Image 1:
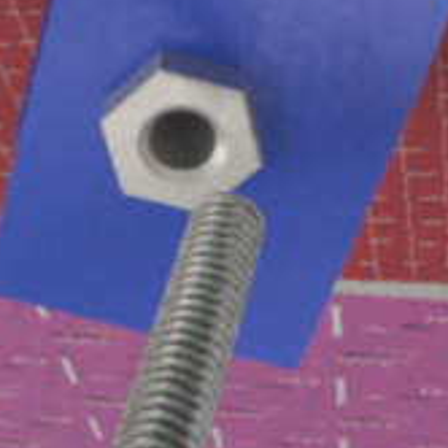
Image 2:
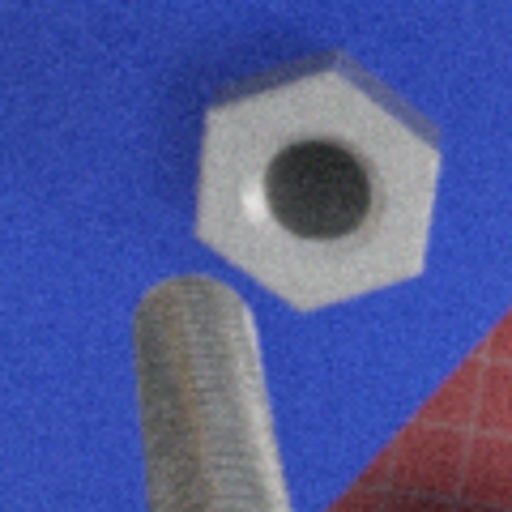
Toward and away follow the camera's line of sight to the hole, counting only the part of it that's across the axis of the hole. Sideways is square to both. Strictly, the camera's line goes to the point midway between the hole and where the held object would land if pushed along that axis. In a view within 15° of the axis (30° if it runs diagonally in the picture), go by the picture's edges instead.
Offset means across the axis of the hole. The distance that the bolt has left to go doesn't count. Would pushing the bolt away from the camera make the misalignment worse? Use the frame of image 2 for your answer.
Yes
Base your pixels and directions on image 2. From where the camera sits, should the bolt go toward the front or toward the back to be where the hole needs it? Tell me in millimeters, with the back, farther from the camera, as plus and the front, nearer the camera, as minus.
-3 mm
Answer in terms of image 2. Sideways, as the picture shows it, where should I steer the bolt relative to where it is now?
Further right
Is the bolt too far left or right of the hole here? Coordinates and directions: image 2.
left
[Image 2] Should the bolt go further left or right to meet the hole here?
right
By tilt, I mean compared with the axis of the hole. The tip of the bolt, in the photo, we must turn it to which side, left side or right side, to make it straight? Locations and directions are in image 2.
right
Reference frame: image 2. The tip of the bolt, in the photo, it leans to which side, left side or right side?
left
